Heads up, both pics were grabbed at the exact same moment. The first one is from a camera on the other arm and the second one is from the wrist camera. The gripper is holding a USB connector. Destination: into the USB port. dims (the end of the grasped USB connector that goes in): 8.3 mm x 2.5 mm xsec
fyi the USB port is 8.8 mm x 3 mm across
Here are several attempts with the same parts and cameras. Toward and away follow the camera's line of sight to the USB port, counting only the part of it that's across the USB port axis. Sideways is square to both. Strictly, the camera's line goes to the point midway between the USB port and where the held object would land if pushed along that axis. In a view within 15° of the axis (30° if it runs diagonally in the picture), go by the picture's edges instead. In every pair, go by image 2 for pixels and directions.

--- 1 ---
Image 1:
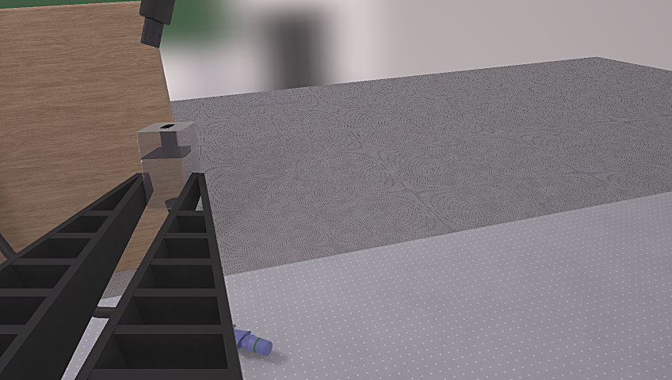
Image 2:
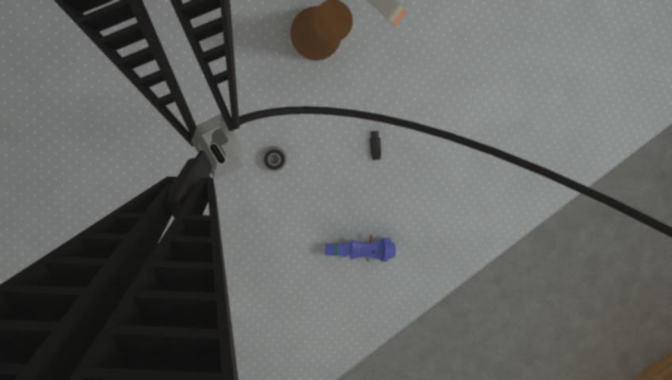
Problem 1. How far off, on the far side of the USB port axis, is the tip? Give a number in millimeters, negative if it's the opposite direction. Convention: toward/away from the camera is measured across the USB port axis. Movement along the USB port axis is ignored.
-4.5
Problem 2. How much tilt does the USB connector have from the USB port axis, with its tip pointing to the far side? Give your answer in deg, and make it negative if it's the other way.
-15
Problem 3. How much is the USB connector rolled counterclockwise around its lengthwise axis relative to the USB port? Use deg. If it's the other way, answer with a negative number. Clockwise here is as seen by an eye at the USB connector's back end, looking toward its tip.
-8
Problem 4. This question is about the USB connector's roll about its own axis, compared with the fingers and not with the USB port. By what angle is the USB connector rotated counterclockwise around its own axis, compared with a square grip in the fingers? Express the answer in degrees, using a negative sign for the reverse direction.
16
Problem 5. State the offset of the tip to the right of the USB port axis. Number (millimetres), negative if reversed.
-3.6
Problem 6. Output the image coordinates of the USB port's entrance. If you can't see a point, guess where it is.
[217, 153]
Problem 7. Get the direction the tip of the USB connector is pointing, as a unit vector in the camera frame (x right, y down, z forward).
[0.05, -0.56, 0.83]

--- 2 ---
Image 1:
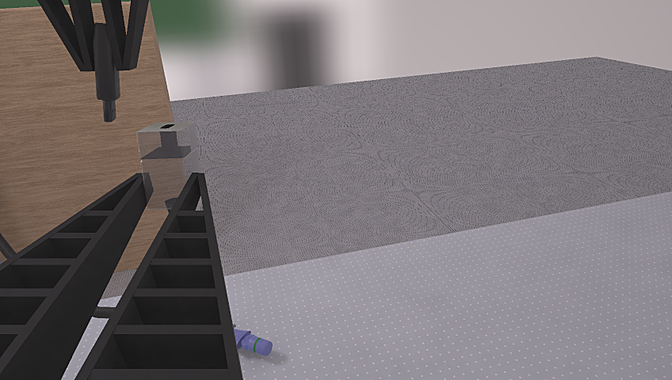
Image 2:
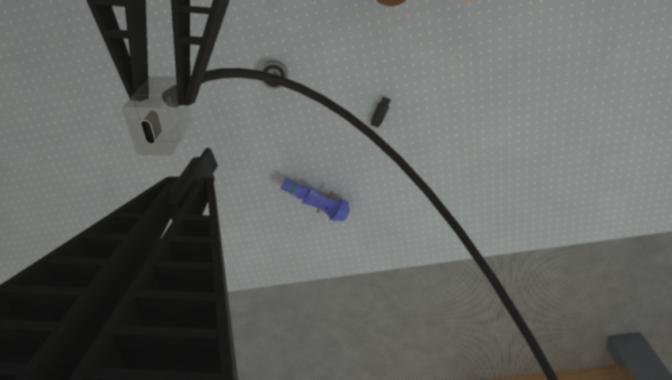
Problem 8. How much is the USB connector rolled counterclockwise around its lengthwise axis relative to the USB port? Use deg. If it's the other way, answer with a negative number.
11
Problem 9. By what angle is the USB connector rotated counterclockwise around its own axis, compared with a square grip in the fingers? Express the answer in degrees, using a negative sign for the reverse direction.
11
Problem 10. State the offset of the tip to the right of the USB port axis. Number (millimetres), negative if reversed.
21.7
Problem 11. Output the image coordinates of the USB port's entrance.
[148, 132]
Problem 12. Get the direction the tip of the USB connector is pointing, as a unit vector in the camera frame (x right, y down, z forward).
[0.16, -0.62, 0.77]

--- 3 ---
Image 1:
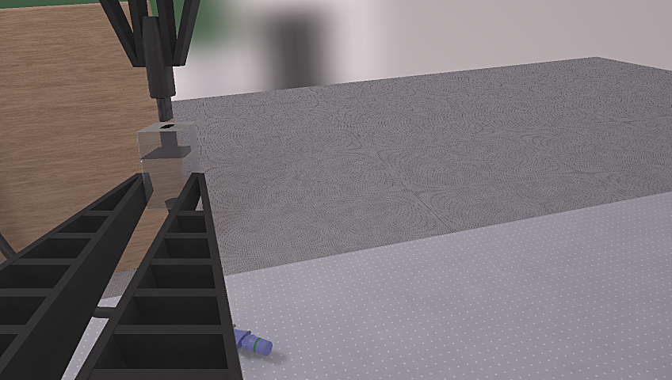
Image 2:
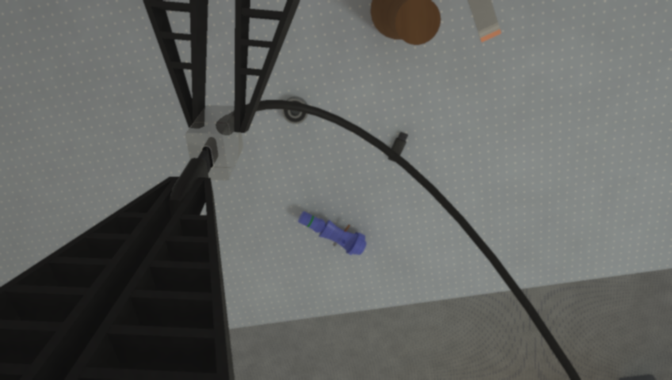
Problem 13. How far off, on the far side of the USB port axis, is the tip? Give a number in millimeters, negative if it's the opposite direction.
0.0
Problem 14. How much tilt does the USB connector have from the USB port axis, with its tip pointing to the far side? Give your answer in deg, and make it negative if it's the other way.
0
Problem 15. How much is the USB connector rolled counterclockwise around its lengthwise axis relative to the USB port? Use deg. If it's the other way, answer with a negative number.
0
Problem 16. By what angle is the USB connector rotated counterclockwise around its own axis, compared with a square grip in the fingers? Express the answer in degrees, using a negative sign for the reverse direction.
0
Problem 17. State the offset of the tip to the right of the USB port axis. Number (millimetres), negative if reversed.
0.0
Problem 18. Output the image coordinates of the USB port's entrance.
[207, 157]
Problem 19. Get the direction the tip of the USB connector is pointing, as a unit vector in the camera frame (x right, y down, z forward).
[0.05, -0.56, 0.83]

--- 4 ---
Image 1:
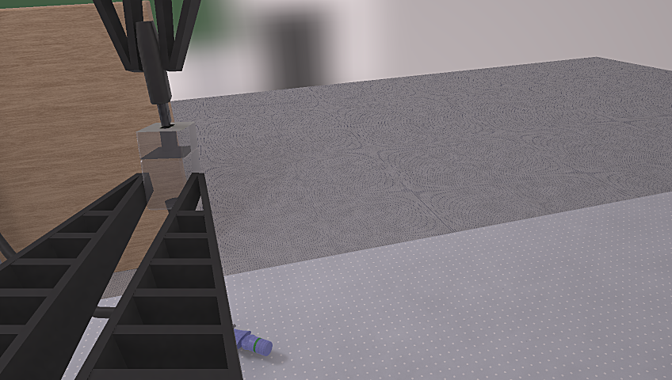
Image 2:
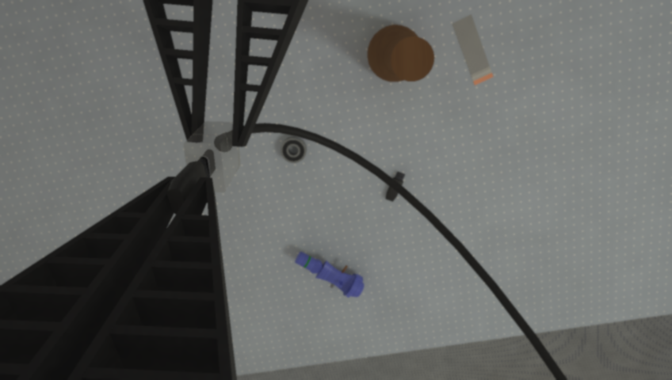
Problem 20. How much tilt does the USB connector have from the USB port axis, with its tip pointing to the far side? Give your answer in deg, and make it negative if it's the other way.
6
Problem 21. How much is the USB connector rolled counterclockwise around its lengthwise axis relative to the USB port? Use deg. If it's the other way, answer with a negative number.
10
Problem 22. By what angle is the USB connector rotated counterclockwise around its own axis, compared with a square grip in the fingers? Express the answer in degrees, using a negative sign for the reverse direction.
11
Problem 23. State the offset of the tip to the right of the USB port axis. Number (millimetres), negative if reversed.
0.1
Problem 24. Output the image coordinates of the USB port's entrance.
[204, 168]
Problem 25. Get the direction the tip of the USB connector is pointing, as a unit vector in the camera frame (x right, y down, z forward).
[-0.01, -0.36, 0.93]

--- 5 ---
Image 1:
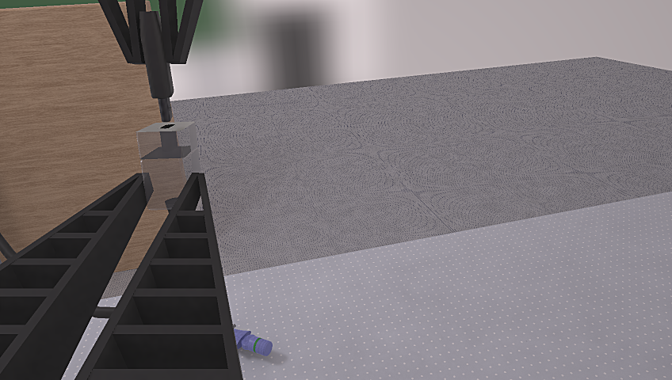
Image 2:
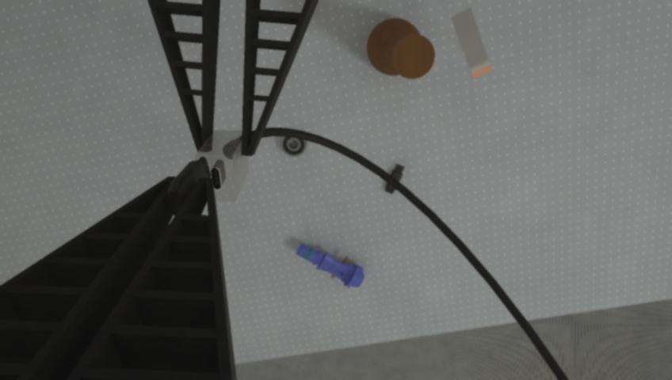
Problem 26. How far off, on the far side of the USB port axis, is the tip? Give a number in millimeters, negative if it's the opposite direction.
-3.8
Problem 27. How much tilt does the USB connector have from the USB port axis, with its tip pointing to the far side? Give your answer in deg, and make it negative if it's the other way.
5
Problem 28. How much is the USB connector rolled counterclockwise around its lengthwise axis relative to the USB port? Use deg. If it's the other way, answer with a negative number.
10
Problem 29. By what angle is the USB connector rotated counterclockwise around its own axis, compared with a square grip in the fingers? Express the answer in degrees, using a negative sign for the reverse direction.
10
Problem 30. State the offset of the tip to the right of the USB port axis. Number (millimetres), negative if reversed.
-5.1
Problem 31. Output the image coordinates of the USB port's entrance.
[215, 178]
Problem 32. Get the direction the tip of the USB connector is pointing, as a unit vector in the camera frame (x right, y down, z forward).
[0.02, -0.41, 0.91]
